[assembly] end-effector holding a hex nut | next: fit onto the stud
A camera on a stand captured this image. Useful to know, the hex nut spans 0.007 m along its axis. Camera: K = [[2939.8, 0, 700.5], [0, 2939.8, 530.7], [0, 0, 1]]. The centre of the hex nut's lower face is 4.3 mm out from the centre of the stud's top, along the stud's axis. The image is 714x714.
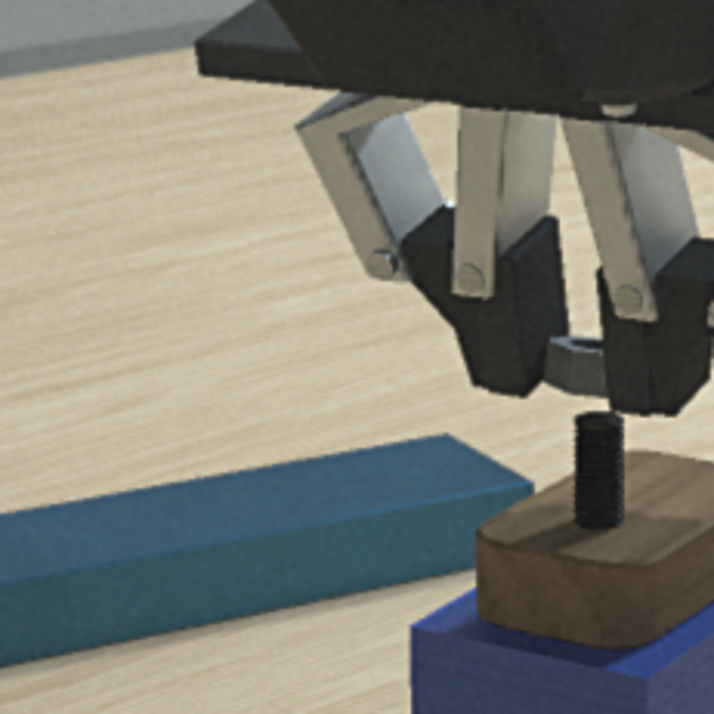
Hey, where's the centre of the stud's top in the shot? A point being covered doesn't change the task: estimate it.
[598, 418]

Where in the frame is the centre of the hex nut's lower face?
[592, 389]

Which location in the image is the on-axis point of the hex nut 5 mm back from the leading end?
[595, 356]

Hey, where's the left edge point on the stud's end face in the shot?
[573, 417]

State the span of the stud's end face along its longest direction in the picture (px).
50

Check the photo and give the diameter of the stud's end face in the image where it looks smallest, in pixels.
16

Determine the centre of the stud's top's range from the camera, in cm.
44.5 cm

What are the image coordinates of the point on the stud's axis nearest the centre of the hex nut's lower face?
[598, 390]

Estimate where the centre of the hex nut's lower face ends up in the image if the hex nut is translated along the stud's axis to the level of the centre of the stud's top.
[592, 416]

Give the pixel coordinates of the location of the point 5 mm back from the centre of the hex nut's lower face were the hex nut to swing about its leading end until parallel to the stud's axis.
[592, 357]

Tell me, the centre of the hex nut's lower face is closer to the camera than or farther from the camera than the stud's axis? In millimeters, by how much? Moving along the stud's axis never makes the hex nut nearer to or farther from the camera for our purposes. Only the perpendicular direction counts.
1 mm farther

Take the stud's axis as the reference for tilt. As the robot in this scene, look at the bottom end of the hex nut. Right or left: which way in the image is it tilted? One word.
left

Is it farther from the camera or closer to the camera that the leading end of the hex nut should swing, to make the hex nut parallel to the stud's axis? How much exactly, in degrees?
6° farther
